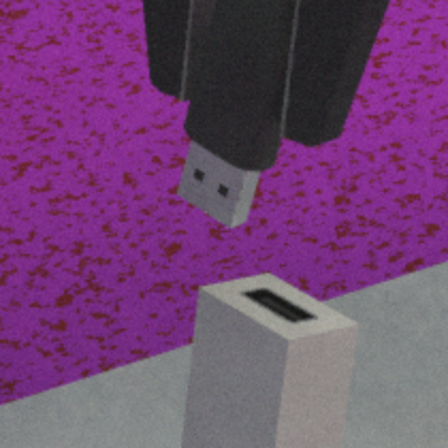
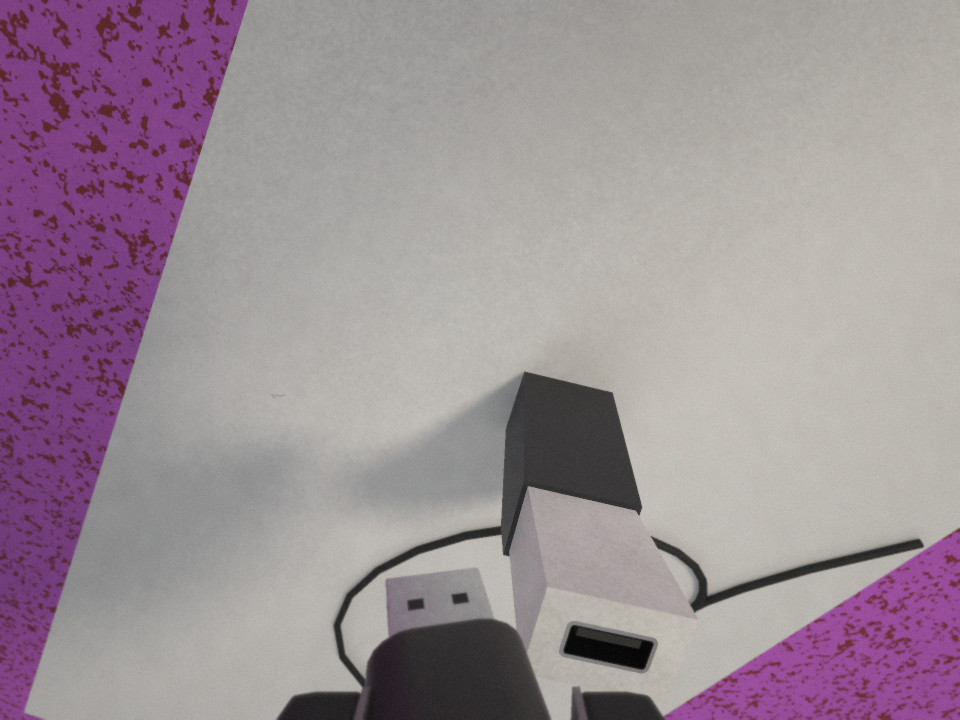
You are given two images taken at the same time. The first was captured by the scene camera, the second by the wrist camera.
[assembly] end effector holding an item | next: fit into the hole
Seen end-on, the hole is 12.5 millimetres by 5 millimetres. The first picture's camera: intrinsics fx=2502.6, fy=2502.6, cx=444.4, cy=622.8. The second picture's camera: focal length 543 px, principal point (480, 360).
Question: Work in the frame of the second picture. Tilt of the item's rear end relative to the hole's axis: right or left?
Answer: right
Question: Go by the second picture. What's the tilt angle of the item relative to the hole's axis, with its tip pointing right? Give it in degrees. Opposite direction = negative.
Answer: -11
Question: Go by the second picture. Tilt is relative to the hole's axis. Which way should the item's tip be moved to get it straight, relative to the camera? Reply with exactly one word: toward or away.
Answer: away
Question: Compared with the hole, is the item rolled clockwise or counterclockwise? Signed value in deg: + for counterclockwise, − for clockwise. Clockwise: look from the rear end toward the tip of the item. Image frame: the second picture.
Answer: 14
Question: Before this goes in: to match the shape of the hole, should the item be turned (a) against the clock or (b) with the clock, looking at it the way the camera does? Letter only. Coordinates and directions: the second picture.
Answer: b
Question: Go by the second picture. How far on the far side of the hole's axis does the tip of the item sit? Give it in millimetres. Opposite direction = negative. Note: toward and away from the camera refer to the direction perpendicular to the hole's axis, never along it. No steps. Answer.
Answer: -16.6
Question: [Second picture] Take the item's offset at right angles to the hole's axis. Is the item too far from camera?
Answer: No
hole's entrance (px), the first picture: (278, 305)
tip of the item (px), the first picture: (211, 208)
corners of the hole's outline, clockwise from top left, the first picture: (242, 293), (265, 288), (315, 317), (292, 322)
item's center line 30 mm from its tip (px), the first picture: (255, 50)
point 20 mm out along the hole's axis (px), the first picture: (293, 188)
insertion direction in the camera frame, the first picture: [-0.15, 0.86, 0.49]
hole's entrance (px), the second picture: (608, 647)
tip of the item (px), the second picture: (432, 586)
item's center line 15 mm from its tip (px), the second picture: (450, 680)
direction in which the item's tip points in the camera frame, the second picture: [-0.20, -0.25, 0.95]
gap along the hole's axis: 5.3 mm
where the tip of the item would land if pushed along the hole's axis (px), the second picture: (436, 562)
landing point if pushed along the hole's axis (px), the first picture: (207, 238)
